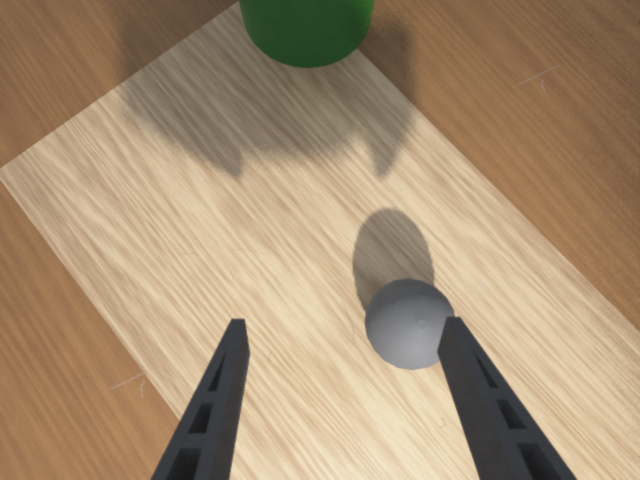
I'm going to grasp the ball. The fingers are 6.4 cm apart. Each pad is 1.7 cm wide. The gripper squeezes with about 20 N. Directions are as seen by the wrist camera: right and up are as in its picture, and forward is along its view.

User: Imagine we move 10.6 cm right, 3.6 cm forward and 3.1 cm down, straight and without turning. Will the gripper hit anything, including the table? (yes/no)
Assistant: no

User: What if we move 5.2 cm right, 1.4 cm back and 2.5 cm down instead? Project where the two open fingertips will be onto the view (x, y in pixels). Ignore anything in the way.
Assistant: (417, 437) and (634, 434)

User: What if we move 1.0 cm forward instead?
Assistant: (252, 329) and (432, 327)

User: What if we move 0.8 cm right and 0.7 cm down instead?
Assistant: (271, 359) and (465, 356)

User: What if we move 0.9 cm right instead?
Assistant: (273, 336) and (467, 334)

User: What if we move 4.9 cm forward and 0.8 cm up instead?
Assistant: (268, 290) and (406, 289)

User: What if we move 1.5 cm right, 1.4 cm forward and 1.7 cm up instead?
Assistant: (295, 281) and (468, 279)

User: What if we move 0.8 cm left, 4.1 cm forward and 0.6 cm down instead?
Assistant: (247, 326) and (392, 325)
